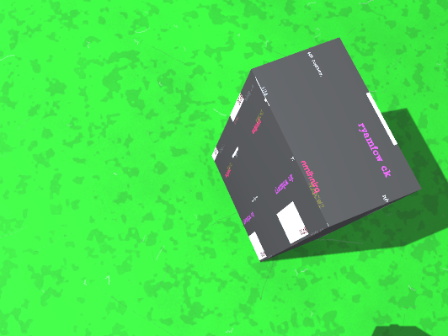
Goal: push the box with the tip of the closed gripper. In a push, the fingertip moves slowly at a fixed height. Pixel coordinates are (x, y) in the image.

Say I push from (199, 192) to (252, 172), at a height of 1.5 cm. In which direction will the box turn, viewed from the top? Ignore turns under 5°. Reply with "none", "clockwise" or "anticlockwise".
clockwise
